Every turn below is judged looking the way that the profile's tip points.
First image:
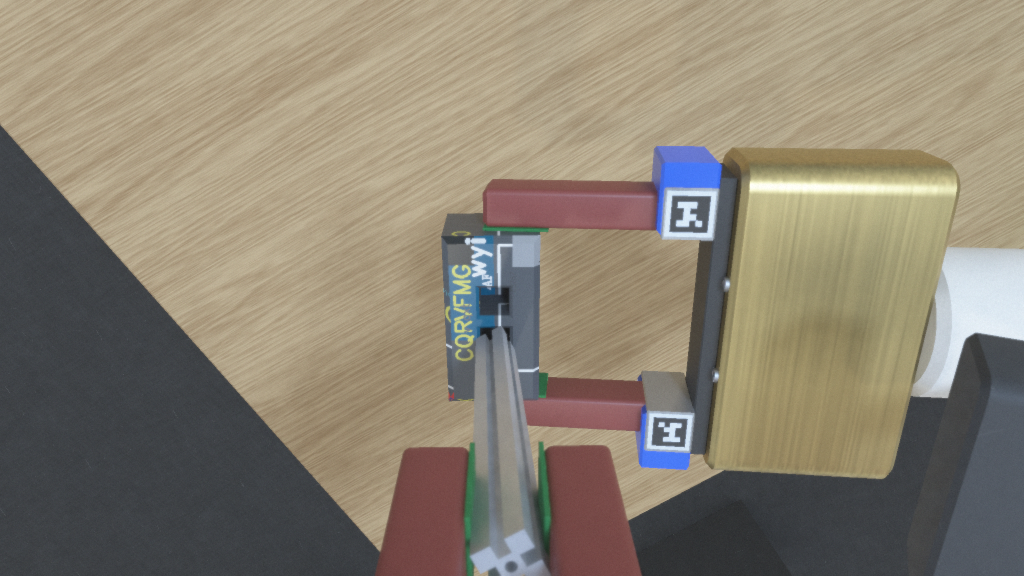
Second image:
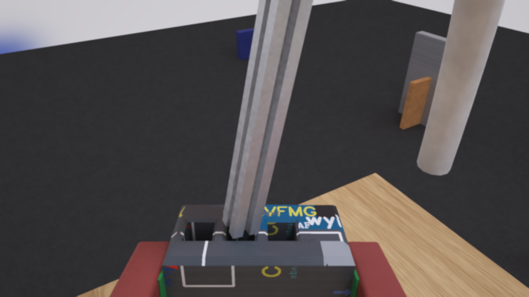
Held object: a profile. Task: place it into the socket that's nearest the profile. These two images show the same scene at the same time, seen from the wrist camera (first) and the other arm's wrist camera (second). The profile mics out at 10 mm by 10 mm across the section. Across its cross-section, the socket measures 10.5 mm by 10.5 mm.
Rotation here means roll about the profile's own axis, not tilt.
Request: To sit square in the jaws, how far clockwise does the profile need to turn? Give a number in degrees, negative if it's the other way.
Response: 27
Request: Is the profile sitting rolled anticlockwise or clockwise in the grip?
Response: anticlockwise
